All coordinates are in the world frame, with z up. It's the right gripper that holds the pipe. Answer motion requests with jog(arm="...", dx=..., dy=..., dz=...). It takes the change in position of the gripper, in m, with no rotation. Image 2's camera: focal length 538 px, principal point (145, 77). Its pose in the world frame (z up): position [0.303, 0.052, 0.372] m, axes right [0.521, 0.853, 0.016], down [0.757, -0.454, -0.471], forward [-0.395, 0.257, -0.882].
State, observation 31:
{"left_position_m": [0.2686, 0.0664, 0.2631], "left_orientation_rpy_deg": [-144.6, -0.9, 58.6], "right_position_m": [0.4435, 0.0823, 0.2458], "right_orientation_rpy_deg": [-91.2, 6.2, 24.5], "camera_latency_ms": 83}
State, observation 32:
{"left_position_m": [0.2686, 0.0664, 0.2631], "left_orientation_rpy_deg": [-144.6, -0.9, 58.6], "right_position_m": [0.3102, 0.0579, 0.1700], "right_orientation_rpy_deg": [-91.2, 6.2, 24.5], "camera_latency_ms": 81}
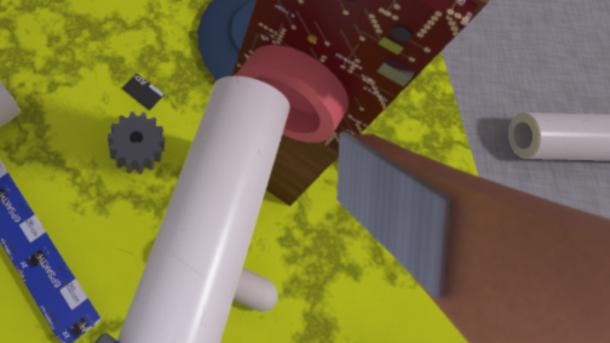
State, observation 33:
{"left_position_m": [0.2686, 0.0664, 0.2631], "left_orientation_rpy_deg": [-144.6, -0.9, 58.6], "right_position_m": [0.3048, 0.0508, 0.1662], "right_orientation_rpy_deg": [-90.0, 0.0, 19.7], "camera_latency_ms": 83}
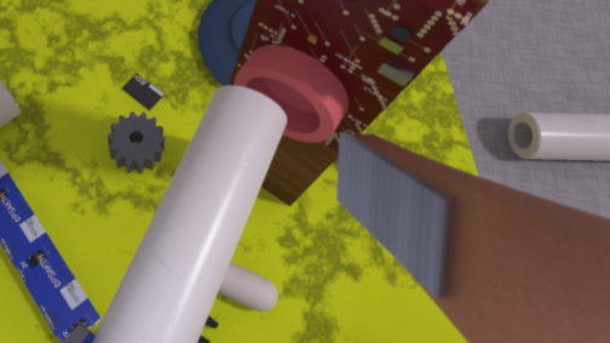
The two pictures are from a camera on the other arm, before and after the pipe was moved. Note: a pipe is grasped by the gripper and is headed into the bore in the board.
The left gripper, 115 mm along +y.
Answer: jog(arm="left", dx=0.0000, dy=0.1150, dz=0.0000)
